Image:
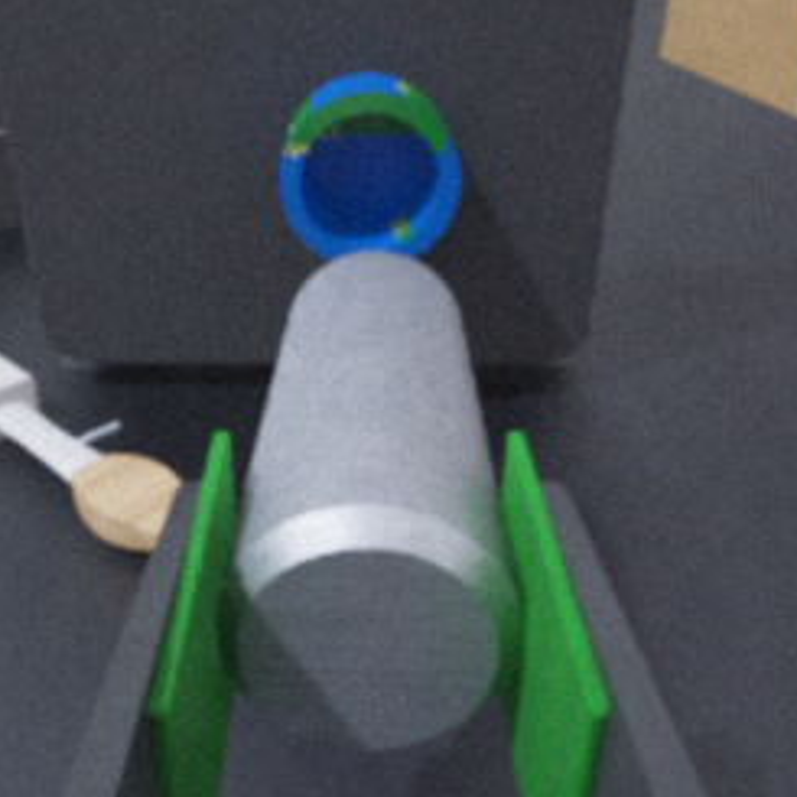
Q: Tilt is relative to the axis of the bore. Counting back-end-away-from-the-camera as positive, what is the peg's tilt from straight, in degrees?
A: -3.1 degrees

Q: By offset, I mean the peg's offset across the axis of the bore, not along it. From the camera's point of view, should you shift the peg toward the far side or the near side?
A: The near side

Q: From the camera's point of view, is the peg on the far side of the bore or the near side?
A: The far side

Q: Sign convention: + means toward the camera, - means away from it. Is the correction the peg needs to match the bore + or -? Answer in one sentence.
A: The correction is +.

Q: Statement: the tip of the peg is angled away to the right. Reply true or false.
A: true

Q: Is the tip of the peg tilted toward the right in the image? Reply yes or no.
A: yes

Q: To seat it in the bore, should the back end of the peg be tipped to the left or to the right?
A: right
